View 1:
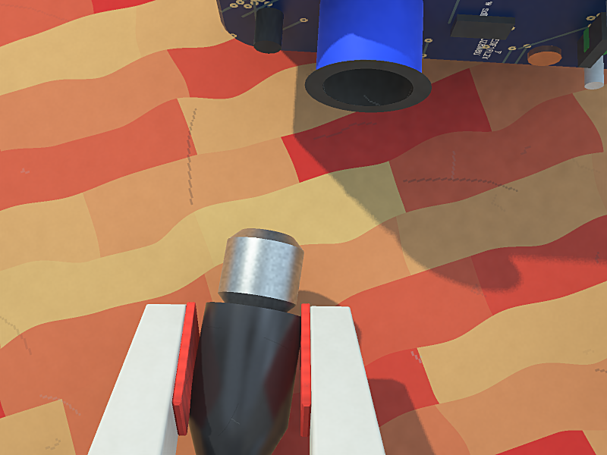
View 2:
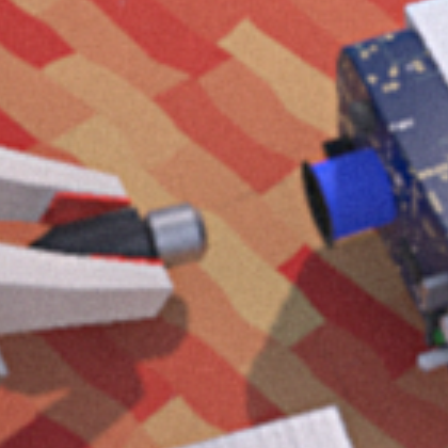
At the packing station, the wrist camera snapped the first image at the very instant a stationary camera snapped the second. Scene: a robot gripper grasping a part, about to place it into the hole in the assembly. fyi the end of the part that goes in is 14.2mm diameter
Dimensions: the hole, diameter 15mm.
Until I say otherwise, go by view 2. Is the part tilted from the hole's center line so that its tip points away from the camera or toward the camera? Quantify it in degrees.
Toward, 3°

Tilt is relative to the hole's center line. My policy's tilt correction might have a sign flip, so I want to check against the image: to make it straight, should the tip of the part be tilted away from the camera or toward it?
The tip should be tilted away from the camera.

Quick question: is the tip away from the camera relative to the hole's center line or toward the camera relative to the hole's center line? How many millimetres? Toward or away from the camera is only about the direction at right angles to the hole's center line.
Away, 23 mm

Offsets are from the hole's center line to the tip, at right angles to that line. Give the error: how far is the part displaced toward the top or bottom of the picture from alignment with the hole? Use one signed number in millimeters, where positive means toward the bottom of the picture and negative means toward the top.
-2 mm

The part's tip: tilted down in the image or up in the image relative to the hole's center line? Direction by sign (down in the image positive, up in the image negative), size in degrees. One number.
4

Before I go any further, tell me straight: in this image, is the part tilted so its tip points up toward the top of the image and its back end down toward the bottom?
No
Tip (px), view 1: (267, 235)
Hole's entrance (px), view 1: (367, 88)
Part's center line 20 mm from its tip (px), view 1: (249, 344)
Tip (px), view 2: (203, 229)
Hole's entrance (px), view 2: (317, 204)
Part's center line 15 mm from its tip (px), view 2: (140, 244)
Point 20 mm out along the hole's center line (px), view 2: (233, 230)
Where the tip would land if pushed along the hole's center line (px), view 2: (293, 201)
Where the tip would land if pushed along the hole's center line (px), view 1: (276, 119)
